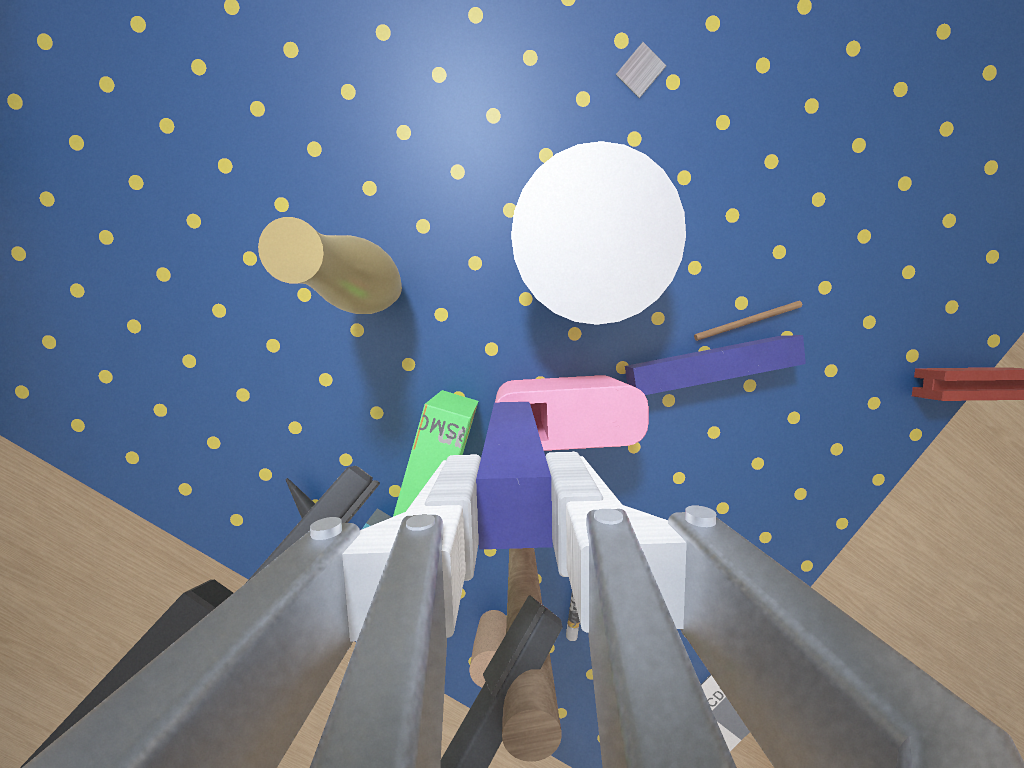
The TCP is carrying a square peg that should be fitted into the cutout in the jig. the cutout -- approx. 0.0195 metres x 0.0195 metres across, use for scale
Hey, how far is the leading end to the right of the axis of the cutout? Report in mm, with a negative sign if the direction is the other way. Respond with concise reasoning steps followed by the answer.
Leading end at (512, 419), cutout at (528, 422)
Gap along the axis ≈ 3.1 mm
Pushed straight in, it lands at (512, 417)
Its miss has a component of 15.9 px to the left
Scale that way ≈ 2.0 px/mm
Offset = 15.9 / 2.0 = 8.0 mm
Answer: -8.0

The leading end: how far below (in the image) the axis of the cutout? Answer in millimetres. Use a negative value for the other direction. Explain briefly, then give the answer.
Leading end at (512, 419), cutout at (528, 422)
Gap along the axis ≈ 3.1 mm
Pushed straight in, it lands at (512, 417)
Its miss has a component of 5.2 px toward the top of the picture
Scale that way ≈ 1.96 px/mm
Offset = 5.2 / 1.96 = 2.7 mm
Answer: -2.7

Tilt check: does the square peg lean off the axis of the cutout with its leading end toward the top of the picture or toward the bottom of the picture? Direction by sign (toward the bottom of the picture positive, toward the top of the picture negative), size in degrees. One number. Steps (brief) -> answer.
Leading end at (512, 419)
50 mm back along its center line: (513, 448)
If it were straight, that would be at (513, 448)
The difference has a component of 0.0 px toward the top of the picture
At about 2.68 px/mm, that's 0.0 / 2.68 = 0.0 mm
Its tail end leans asin(0.0 / 50) = 0° that way
Answer: 0

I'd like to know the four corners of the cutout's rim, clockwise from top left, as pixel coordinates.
(507, 404), (546, 402), (548, 440), (509, 442)

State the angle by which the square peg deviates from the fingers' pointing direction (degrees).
0 degrees
